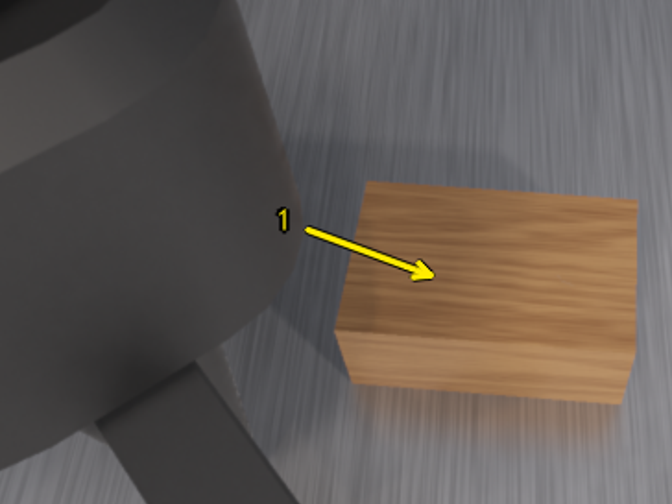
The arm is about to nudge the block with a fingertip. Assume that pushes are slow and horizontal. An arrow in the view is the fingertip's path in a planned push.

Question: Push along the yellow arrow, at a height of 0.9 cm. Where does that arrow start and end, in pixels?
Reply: From (308, 229) to (430, 275)

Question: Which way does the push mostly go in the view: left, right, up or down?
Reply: right

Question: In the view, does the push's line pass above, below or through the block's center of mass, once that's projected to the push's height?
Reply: Through it

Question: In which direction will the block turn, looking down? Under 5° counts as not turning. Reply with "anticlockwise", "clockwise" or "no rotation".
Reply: no rotation
